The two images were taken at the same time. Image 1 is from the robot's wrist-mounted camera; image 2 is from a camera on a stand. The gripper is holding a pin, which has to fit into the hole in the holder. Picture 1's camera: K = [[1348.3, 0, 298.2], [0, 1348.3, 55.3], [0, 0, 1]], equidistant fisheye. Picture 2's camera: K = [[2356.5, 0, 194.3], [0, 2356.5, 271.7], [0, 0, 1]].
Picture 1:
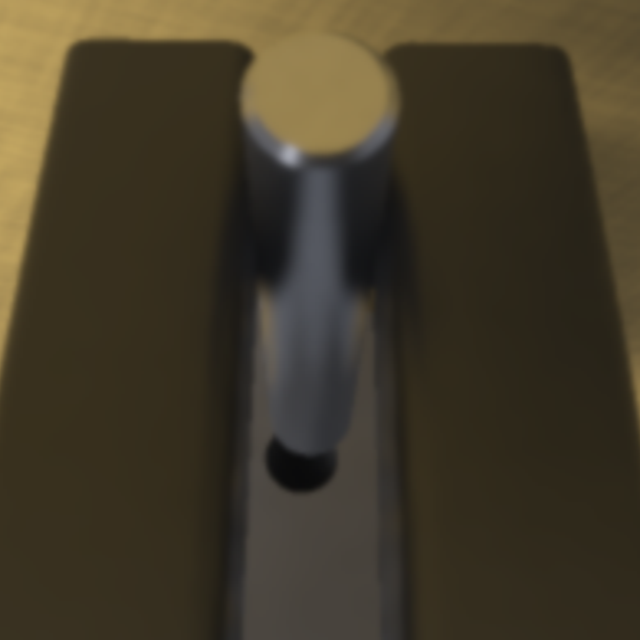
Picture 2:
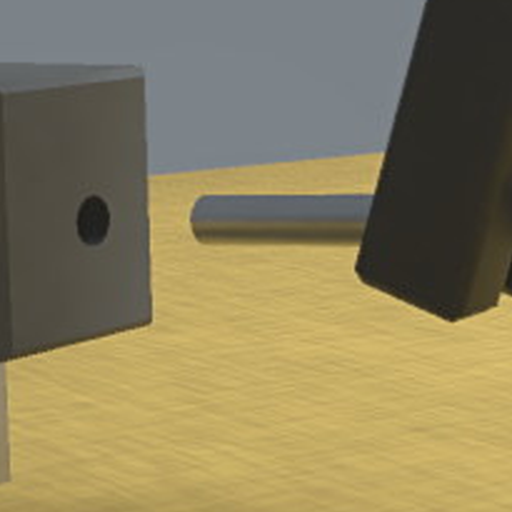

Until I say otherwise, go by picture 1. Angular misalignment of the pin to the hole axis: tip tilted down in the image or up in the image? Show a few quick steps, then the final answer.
Tip at [310, 416]
30 mm back along its center line: [316, 230]
If it were straight, that would be at [349, 193]
The difference has a component of 36.6 px down in the image
At about 23.87 px/mm, that's 36.6 / 23.87 = 1.5 mm
Its back end leans asin(1.5 / 30) = 3° that way, so its tip points up in the image
Answer: Up
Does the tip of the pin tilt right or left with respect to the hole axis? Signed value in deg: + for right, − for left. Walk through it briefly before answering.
Tip at [310, 416]
30 mm back along its center line: [316, 230]
If it were straight, that would be at [349, 193]
The difference has a component of 33.3 px left
At about 26.35 px/mm, that's 33.3 / 26.35 = 1.3 mm
Its back end leans asin(1.3 / 30) = 2° that way, so its tip points right
Answer: 2
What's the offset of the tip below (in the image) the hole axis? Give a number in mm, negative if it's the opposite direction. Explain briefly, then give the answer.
Tip at [310, 416], hole at [301, 458]
Gap along the axis ≈ 13.4 mm
Pushed straight in, it lands at [301, 471]
Its miss has a component of 12.4 px down in the image
Scale that way ≈ 14.12 px/mm
Offset = 12.4 / 14.12 = 0.9 mm
Answer: 0.9
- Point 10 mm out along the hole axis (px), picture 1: [308, 417]
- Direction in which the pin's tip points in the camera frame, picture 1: [0.00, 0.48, 0.88]
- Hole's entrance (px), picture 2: [93, 221]
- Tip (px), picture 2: [202, 220]
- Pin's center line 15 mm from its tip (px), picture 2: [339, 220]
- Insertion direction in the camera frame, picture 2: [-0.79, -0.07, 0.60]
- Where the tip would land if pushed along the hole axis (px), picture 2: [93, 212]
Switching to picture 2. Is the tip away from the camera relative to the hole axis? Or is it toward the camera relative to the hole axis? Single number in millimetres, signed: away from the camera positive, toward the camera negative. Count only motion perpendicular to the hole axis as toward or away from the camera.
-0.1
